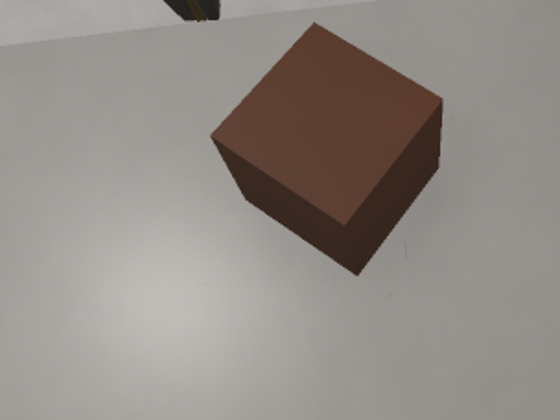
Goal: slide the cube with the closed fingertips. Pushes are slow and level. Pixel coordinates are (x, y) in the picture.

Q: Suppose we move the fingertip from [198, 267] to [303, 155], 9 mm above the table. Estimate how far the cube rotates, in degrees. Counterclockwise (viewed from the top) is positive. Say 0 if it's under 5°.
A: -39
